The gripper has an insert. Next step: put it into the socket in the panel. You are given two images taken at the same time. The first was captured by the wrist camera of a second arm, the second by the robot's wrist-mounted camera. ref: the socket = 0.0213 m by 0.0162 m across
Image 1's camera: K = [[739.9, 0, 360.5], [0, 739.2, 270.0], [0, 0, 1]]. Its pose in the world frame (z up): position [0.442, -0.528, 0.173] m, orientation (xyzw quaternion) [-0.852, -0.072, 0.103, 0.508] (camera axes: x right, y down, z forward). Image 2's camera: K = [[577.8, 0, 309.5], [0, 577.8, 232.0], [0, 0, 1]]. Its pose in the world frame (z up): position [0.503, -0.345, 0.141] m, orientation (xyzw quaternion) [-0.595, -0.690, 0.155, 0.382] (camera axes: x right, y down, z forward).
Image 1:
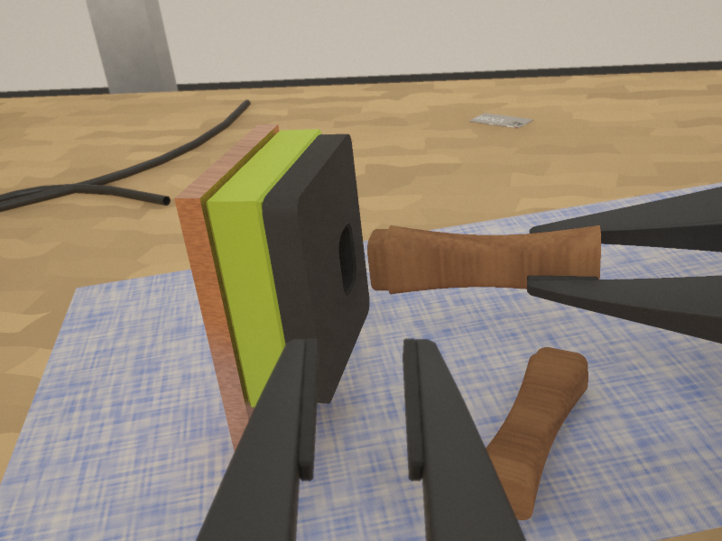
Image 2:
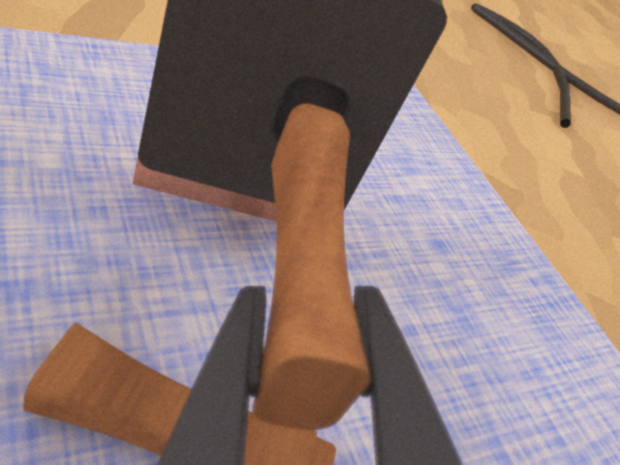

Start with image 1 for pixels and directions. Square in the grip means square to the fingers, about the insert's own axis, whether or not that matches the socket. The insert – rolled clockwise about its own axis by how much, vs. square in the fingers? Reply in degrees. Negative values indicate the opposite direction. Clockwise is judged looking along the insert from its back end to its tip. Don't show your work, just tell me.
20

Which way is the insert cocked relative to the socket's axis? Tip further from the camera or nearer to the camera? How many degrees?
0 degrees

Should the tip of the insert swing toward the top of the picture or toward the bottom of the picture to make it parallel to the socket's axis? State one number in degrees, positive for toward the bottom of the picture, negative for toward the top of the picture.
0
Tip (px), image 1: [373, 259]
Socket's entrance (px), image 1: [348, 259]
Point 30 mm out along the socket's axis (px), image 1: [437, 261]
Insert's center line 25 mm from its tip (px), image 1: [448, 260]
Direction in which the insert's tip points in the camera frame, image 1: [-0.97, -0.02, 0.25]
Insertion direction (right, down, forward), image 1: [-0.97, -0.02, 0.25]
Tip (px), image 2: [309, 137]
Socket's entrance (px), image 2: [309, 118]
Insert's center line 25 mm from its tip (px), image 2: [309, 204]
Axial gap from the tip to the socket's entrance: 8.8 mm
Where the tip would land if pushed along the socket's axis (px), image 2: [309, 117]
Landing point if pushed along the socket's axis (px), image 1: [347, 259]
